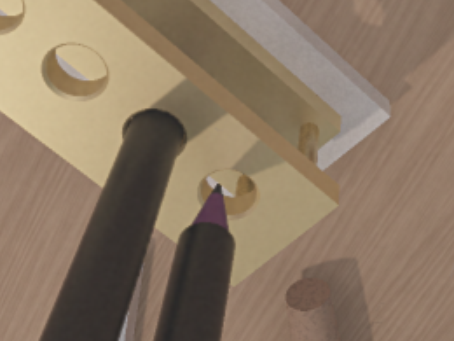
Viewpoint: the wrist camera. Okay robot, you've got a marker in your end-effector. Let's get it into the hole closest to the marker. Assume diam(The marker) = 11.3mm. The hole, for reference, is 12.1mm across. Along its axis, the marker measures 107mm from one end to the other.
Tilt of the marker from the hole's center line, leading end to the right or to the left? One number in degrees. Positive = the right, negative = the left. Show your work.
Leading end at [218, 185]
30 mm back along its center line: [197, 287]
If it were straight, that would be at [195, 288]
The difference has a component of 2.6 px to the right
At about 5.49 px/mm, that's 2.6 / 5.49 = 0.5 mm
Its rear end leans asin(0.5 / 30) = 1° that way, so its leading end points to the left
=> -1

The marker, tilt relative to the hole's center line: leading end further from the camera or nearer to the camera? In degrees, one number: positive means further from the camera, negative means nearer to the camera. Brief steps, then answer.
Leading end at [218, 185]
30 mm back along its center line: [197, 287]
If it were straight, that would be at [195, 288]
The difference has a component of 0.8 px nearer to the camera
At about 4.17 px/mm, that's 0.8 / 4.17 = 0.2 mm
Its rear end leans asin(0.2 / 30) = 0° that way
=> 0

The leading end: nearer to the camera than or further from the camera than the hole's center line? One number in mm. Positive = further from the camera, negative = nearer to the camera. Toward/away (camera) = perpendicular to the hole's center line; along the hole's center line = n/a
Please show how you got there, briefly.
Leading end at [218, 185], hole at [228, 194]
Gap along the axis ≈ 0.2 mm
Pushed straight in, it lands at [218, 185]
Its miss has a component of 7.7 px nearer to the camera
Scale that way ≈ 3.76 px/mm
Offset = 7.7 / 3.76 = 2.0 mm
=> -2.0

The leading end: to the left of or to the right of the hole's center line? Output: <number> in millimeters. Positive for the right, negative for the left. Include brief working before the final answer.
Leading end at [218, 185], hole at [228, 194]
Gap along the axis ≈ 0.2 mm
Pushed straight in, it lands at [218, 185]
Its miss has a component of 11.6 px to the left
Scale that way ≈ 4.66 px/mm
Offset = 11.6 / 4.66 = 2.5 mm
=> -2.5
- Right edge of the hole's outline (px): [256, 200]
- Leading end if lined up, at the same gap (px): [228, 195]
